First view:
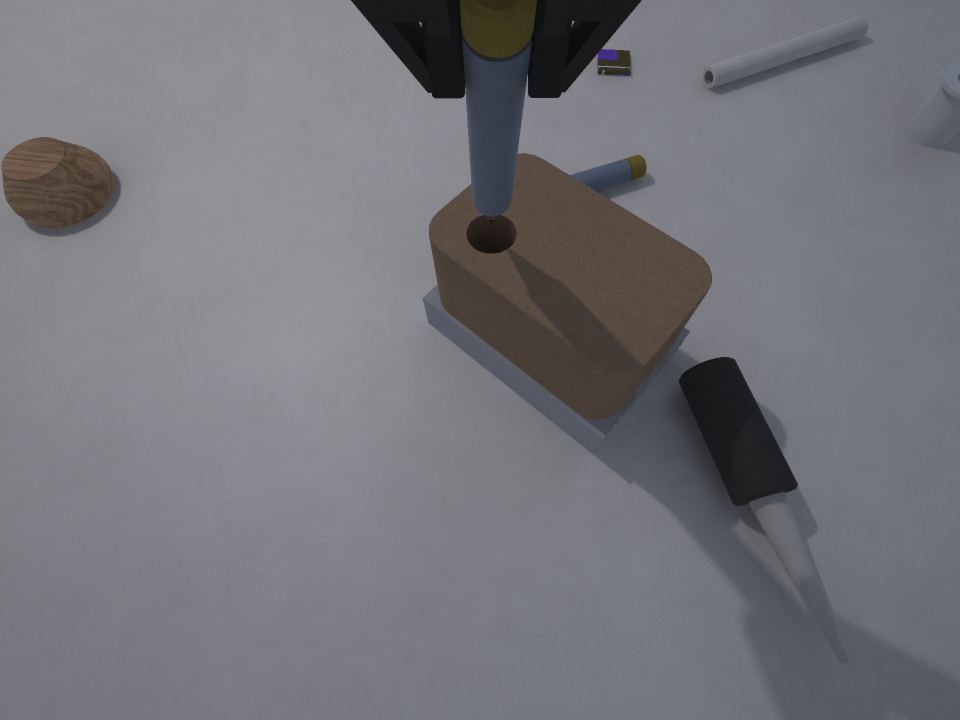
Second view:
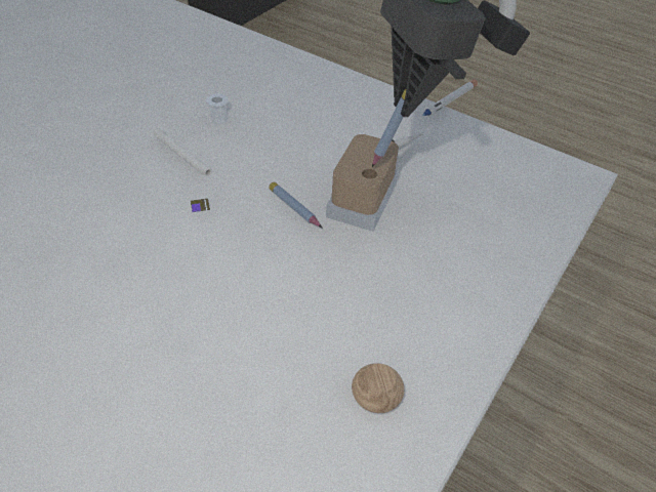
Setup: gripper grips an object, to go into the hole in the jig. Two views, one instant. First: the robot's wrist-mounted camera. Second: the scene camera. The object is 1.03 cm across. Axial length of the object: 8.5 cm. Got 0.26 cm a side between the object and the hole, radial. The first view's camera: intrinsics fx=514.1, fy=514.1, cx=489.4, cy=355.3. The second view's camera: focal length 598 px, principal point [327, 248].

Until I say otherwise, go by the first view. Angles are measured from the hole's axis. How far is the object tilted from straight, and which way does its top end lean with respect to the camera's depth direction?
21 degrees, top end toward the camera
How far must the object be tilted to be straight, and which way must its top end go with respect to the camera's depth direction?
21 degrees, top end away from the camera
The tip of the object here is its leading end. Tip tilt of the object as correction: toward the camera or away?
As correction, the tip should be tilted 21° toward the camera.
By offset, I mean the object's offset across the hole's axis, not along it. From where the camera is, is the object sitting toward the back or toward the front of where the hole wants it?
front
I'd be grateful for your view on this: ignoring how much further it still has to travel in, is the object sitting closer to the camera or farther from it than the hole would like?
closer
